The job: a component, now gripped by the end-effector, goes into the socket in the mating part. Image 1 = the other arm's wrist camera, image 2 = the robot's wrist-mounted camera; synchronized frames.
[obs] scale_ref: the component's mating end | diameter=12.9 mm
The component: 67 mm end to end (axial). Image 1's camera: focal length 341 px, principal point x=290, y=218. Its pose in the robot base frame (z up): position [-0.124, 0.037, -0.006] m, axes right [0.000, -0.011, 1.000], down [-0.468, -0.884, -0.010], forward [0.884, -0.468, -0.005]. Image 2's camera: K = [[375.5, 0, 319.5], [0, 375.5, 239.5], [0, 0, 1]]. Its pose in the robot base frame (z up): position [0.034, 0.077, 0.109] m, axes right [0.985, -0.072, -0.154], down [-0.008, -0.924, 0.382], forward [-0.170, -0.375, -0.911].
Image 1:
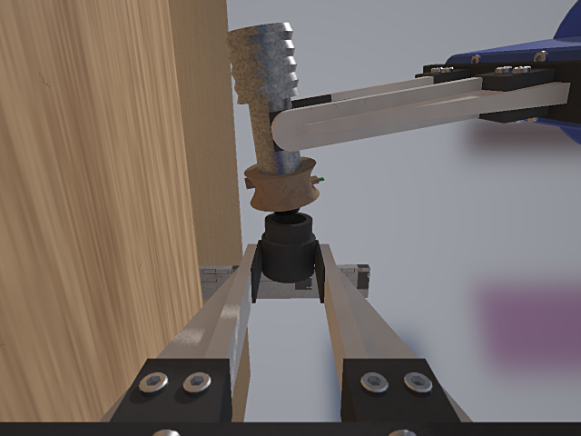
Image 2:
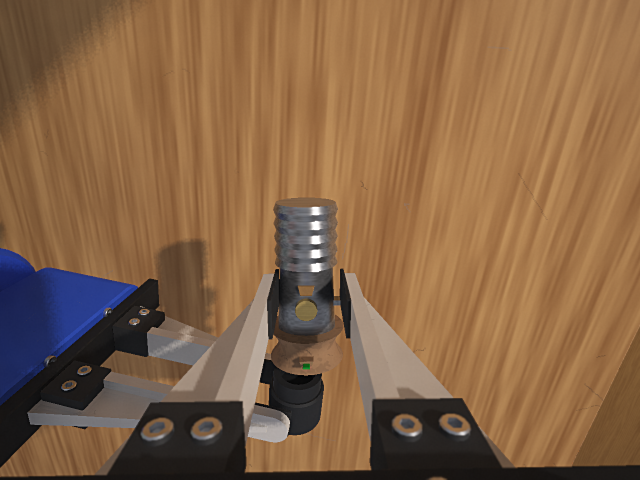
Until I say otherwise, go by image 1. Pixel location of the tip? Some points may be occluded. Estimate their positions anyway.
x=286, y=210
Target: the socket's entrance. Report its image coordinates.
x=288, y=218
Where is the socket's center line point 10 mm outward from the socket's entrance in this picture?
x=288, y=194
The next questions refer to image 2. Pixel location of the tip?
x=307, y=366
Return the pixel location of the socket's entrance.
x=298, y=371
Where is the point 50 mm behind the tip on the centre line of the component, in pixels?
x=306, y=247
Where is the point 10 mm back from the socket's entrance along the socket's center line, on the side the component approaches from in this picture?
x=299, y=351
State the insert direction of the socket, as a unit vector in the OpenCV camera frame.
[-0.09, 0.90, 0.42]
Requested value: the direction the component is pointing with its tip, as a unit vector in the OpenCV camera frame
[0.00, 0.97, 0.26]
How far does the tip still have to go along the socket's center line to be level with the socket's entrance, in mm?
2.4 mm
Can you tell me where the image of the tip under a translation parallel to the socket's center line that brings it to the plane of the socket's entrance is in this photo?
x=306, y=371
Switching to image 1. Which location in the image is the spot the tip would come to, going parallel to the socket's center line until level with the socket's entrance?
x=286, y=215
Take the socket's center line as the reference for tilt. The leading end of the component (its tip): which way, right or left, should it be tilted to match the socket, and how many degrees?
Left, 9°
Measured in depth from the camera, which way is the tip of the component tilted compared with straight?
Away from the camera
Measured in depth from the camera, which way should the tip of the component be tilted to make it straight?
Toward the camera
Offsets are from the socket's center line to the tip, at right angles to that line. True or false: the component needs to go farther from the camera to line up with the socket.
False
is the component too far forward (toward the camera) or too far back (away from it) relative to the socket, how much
too far back, 3.4 mm
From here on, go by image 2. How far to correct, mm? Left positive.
3.5 mm
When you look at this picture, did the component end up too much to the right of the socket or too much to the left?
right
